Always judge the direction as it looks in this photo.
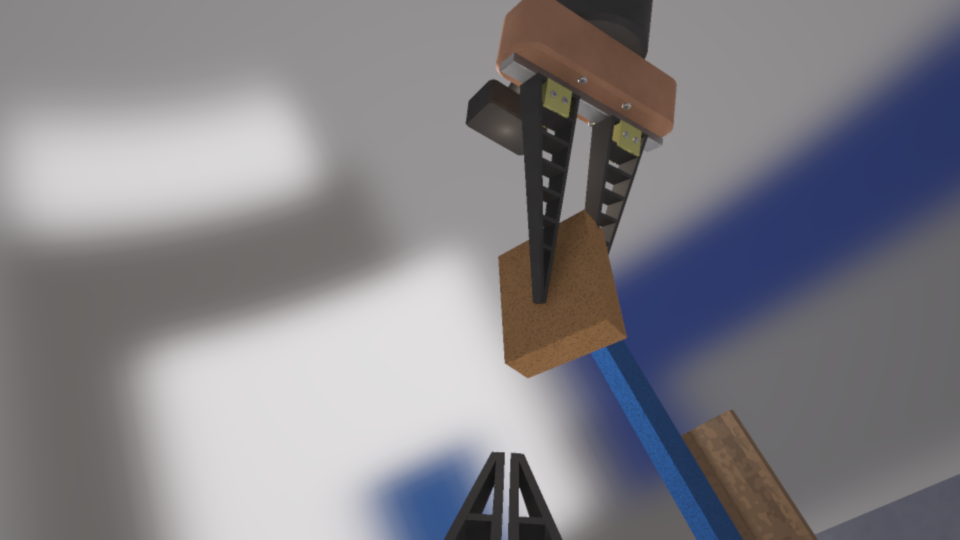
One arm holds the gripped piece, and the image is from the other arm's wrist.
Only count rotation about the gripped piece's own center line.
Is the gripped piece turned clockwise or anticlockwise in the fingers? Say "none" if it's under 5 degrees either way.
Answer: clockwise

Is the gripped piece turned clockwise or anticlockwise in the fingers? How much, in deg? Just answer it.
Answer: 18 degrees clockwise
